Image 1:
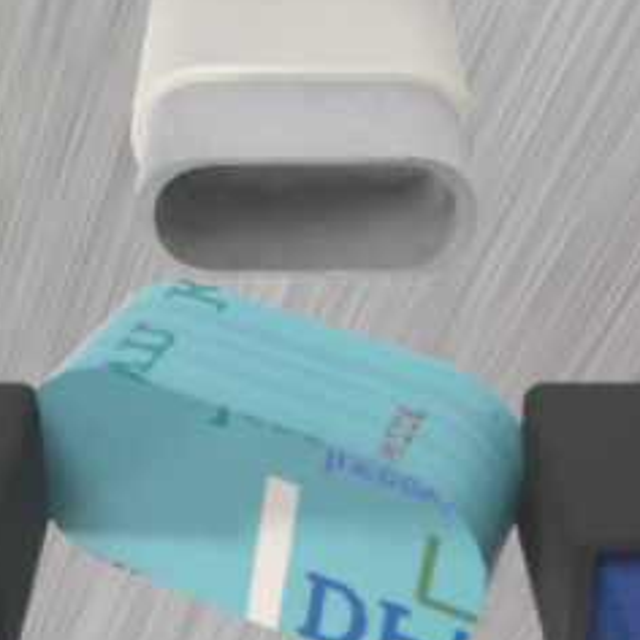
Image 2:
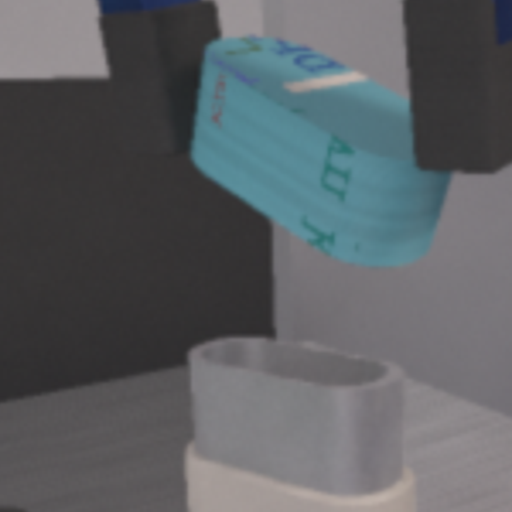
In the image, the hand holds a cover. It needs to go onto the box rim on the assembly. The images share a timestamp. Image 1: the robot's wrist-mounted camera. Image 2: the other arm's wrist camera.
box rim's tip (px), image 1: [305, 219]
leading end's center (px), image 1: [309, 413]
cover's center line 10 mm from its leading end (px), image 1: [263, 482]
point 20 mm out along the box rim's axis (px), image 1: [310, 358]
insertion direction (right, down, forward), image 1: [-0.01, -0.54, 0.84]
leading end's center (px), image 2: [308, 195]
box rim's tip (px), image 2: [292, 361]
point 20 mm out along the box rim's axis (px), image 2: [288, 215]
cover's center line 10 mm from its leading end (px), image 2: [323, 126]
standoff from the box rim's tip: 22 mm
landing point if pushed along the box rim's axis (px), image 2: [311, 354]
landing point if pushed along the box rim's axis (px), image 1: [304, 254]
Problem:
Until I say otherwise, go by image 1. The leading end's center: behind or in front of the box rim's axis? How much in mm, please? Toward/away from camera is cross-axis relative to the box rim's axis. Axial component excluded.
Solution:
behind, 4 mm
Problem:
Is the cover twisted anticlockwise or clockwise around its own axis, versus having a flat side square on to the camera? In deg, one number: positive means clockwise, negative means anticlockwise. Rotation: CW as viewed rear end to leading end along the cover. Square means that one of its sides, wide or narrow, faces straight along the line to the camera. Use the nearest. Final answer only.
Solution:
-19
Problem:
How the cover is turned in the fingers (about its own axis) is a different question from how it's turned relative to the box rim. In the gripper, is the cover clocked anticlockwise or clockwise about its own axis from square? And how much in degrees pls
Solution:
clockwise, 8°
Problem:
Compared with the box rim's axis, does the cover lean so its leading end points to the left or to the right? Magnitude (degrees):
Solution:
right, 22°
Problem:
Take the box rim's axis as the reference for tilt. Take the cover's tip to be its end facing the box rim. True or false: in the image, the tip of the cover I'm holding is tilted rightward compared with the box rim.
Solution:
True
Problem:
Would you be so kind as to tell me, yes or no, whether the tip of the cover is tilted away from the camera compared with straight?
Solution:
Yes
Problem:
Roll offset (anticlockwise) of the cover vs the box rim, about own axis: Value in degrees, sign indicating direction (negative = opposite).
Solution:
-6
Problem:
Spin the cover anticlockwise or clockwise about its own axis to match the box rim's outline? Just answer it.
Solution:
anticlockwise
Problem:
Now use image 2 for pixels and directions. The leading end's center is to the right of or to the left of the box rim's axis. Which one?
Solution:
right
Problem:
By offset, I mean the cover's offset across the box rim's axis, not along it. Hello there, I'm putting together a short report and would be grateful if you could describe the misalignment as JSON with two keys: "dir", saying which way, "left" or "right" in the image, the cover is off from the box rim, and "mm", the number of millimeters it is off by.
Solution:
{"dir": "right", "mm": 3}
